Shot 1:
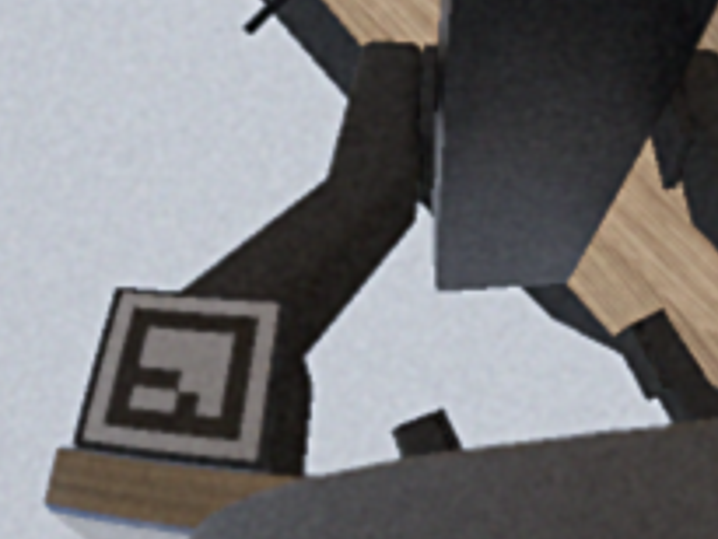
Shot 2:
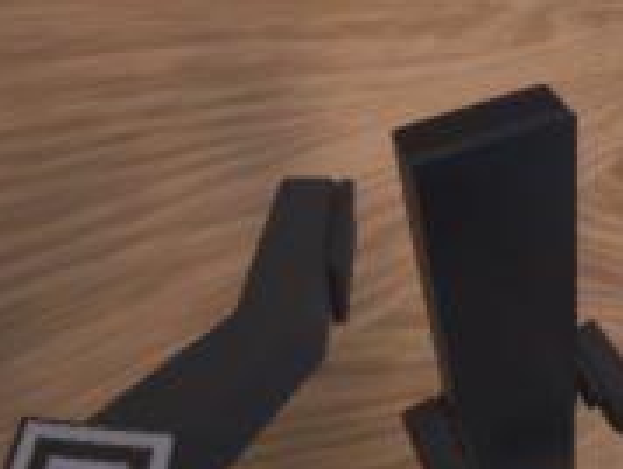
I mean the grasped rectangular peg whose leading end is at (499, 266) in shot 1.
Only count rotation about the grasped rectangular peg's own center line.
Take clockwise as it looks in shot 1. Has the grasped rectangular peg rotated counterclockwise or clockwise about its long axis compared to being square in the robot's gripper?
Counterclockwise
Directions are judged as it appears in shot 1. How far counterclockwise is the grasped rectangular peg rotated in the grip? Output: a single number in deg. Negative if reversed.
5
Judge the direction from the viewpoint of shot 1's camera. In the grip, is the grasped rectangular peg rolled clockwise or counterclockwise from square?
Counterclockwise
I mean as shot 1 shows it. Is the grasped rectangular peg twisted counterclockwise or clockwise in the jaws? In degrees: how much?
Counterclockwise, 5°
